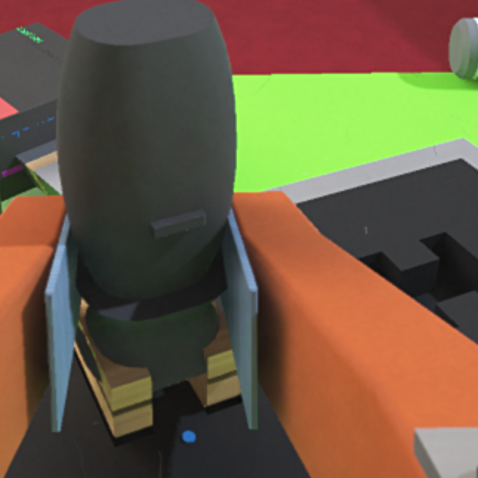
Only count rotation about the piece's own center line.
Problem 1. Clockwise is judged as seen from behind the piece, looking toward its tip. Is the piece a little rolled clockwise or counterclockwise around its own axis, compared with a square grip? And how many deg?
counterclockwise, 21.6 degrees
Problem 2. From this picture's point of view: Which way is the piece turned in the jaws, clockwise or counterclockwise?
counterclockwise
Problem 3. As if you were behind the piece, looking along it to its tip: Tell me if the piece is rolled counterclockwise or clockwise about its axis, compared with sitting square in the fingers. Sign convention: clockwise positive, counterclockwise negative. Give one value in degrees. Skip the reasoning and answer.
-21.6
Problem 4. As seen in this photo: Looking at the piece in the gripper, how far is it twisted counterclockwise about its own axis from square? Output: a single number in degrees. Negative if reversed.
21.6
